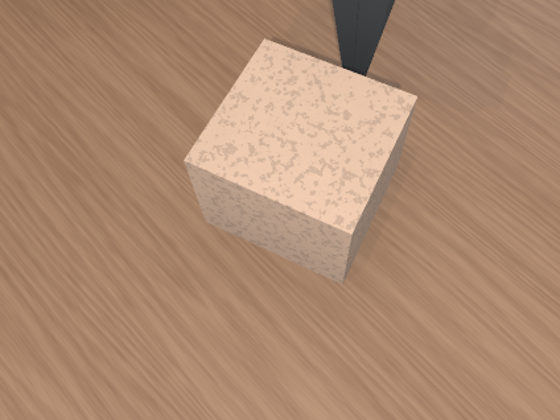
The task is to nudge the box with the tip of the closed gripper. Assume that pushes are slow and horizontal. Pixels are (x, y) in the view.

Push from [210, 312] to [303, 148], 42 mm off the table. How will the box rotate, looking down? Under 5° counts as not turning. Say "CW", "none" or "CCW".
none
